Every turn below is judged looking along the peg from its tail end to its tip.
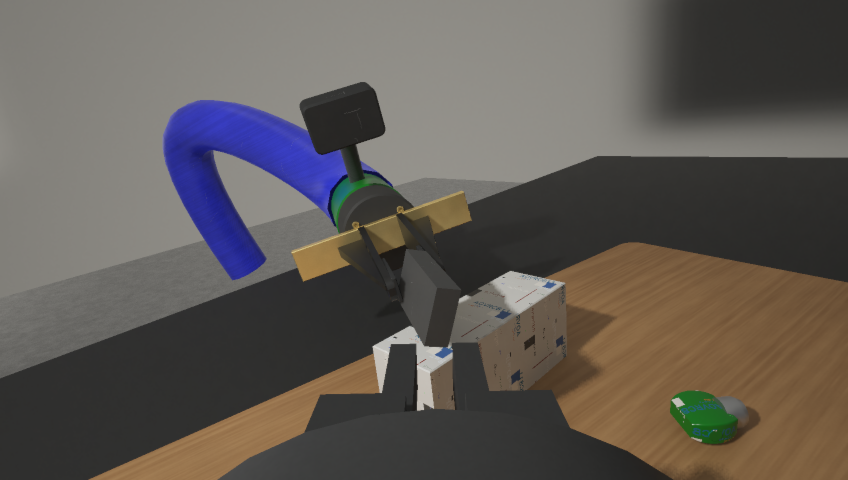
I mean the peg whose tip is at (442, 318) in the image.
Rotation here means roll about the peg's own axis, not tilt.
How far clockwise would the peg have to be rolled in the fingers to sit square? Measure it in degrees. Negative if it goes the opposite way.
+28.0
